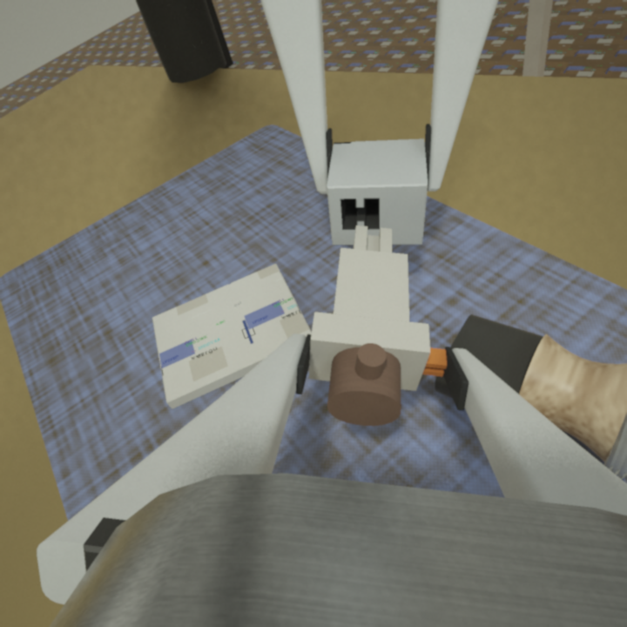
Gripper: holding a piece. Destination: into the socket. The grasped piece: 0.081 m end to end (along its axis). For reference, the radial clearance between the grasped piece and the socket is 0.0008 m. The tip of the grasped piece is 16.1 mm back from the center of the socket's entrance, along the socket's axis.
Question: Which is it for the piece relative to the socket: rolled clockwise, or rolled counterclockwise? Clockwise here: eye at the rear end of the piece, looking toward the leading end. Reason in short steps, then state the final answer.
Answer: Across its leading end, its midline runs from x=355, y=238 to x=388, y=241
Matched to the socket, that would run from x=355, y=240 to x=388, y=240
So it's rolled about 8° clockwise
So: Clockwise
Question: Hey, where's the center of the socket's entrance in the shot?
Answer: x=360, y=214
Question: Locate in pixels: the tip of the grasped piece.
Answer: x=371, y=240
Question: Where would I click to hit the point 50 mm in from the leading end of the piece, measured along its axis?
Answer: x=367, y=331
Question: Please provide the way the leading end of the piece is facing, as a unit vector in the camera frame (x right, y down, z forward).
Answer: [0.11, -0.75, 0.65]
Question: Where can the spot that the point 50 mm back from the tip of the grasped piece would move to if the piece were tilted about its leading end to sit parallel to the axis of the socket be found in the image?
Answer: x=367, y=331
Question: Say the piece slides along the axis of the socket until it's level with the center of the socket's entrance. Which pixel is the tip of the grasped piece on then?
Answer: x=372, y=216
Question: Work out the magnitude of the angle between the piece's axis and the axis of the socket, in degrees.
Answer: 0 degrees
